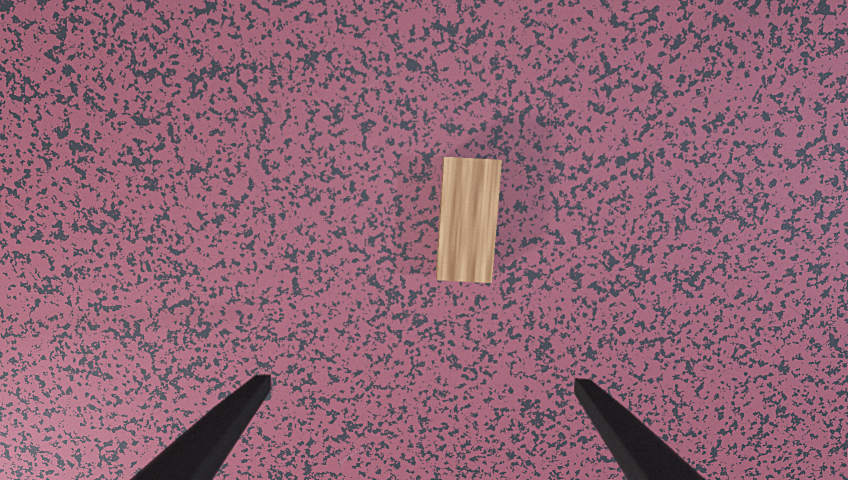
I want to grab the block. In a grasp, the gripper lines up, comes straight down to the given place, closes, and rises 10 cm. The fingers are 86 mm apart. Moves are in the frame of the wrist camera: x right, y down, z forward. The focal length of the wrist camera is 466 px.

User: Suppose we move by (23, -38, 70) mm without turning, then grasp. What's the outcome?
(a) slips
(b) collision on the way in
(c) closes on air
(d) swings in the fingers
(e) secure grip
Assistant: e

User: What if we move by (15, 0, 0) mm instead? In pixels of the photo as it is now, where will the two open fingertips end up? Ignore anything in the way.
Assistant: (323, 381) and (626, 385)

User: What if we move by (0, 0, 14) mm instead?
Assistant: (284, 367) and (558, 371)

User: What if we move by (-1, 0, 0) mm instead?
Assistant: (268, 381) and (571, 385)

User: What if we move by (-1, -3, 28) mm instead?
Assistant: (294, 347) and (544, 350)

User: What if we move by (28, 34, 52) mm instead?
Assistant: (384, 427) and (601, 429)

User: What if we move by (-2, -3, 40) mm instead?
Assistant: (299, 339) and (533, 342)

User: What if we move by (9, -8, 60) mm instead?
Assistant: (340, 317) and (549, 319)

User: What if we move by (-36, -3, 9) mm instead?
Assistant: (161, 362) and (445, 365)
